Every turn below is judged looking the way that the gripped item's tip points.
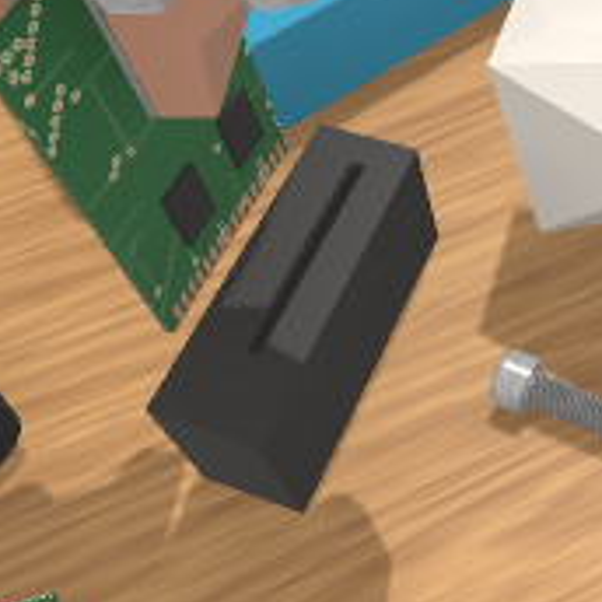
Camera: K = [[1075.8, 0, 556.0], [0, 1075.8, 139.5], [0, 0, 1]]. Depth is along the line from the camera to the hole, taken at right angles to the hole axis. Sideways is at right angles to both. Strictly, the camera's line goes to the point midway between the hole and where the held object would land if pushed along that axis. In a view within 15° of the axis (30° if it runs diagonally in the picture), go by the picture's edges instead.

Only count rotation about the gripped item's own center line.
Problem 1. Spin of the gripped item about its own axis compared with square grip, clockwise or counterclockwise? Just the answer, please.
Clockwise
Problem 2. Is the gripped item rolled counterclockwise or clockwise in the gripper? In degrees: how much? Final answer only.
16.8° clockwise
